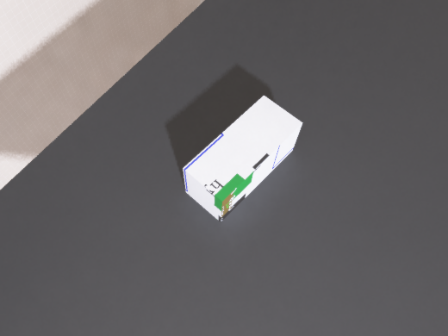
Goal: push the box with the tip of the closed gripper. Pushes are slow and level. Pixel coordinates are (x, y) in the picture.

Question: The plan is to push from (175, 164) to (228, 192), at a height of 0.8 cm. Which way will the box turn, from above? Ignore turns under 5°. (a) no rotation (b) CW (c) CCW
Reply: c
